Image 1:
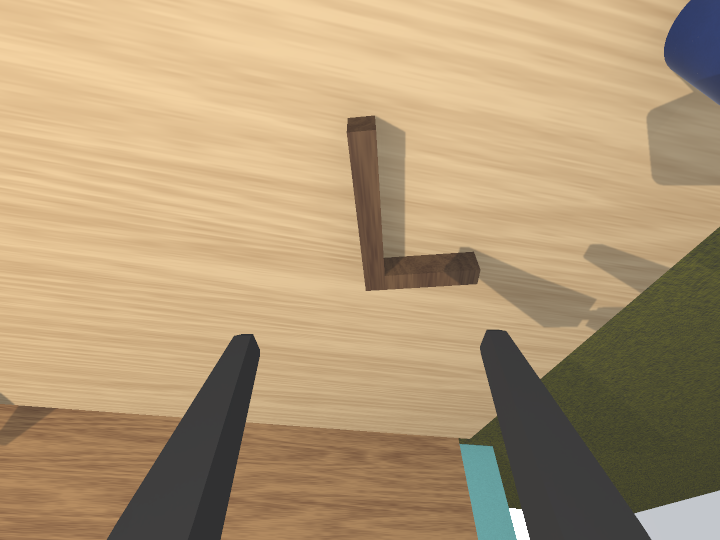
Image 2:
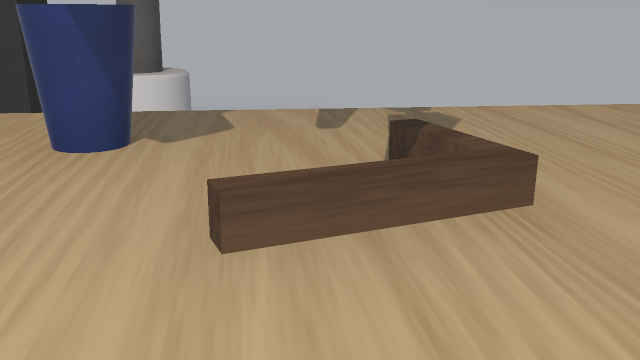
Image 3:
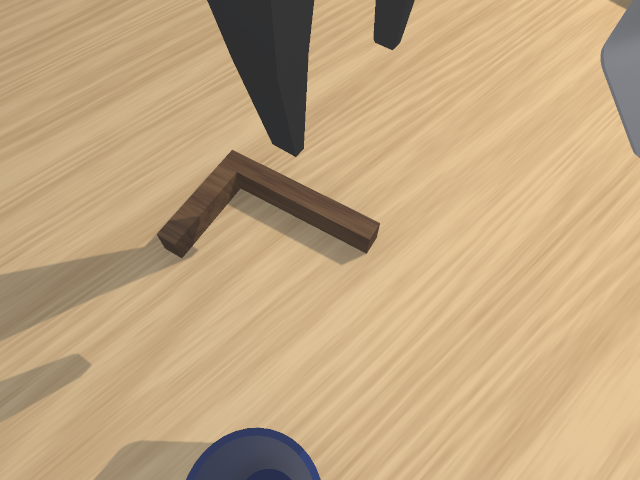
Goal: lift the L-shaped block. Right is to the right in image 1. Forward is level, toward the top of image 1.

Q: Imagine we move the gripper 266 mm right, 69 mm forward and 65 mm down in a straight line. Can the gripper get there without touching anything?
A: No
